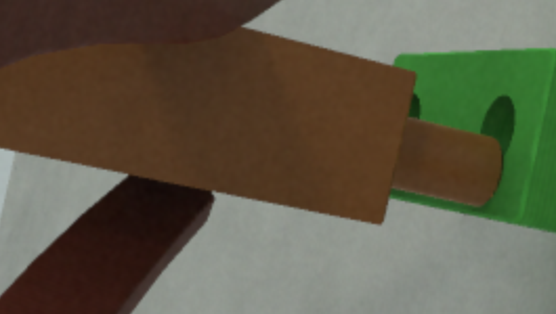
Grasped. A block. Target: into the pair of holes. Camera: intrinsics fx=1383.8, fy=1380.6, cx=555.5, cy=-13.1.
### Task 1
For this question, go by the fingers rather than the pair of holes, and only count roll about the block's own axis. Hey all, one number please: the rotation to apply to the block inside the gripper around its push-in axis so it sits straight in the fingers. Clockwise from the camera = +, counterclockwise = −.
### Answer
20°

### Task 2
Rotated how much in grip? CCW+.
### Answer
+20°

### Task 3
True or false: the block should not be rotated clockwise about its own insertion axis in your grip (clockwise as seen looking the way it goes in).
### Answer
False

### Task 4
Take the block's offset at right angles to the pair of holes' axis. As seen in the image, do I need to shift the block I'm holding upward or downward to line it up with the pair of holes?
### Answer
upward

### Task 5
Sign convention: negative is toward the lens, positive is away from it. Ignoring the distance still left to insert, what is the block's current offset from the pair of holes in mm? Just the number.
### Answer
-1.2

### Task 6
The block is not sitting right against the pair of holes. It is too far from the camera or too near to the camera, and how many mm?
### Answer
Too near to the camera, by 1.2 mm.

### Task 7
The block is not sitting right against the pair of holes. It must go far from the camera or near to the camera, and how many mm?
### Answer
Far from the camera, by 1.2 mm.
